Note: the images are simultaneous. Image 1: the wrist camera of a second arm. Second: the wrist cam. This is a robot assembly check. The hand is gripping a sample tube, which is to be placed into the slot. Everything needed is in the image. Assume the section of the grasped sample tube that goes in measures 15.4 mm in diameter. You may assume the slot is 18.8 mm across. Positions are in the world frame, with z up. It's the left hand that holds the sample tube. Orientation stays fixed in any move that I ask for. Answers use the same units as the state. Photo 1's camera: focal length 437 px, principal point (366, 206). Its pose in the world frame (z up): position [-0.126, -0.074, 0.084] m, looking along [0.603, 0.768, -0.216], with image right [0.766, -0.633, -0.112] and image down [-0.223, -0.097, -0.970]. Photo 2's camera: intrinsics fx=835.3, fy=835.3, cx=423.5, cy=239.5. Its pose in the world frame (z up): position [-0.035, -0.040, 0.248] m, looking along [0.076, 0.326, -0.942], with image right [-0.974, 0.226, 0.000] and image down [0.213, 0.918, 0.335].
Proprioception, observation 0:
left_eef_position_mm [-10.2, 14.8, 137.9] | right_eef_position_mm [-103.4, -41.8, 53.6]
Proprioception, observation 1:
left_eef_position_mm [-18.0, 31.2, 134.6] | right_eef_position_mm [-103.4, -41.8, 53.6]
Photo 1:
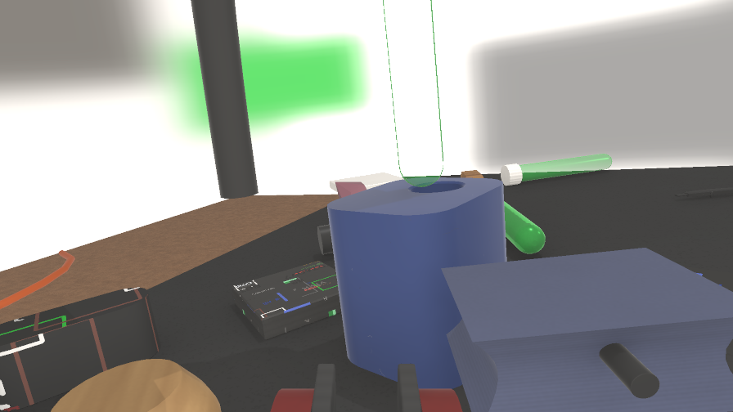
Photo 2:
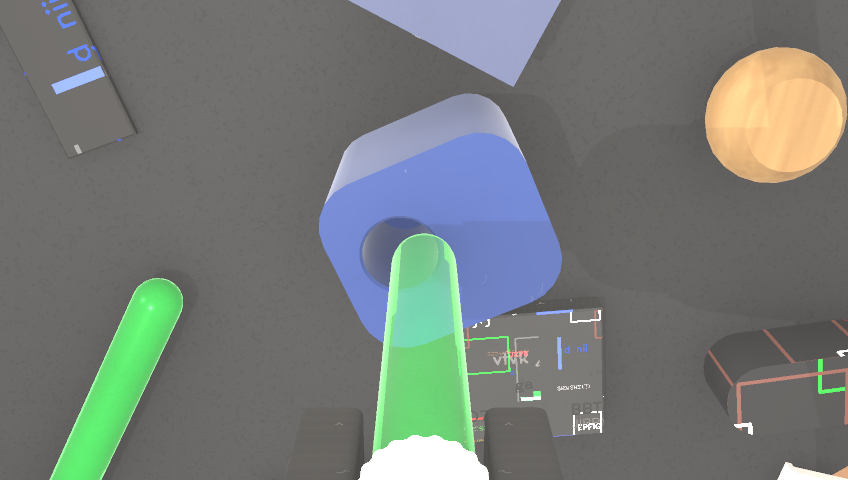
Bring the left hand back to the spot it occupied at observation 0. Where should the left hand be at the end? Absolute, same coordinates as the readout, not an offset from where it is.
[-10.2, 14.8, 137.9]
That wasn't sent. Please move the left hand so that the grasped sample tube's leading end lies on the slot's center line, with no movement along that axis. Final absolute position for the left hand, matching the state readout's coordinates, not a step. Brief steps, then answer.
Now at [-18.0, 31.2, 134.6]
Move by [5.8, -0.8, 0.0]
x: -18.0 + 5.8 = -12.2
y: 31.2 - 0.8 = 30.4
z: 134.6 + 0.0 = 134.6
Answer: [-12.2, 30.4, 134.6]
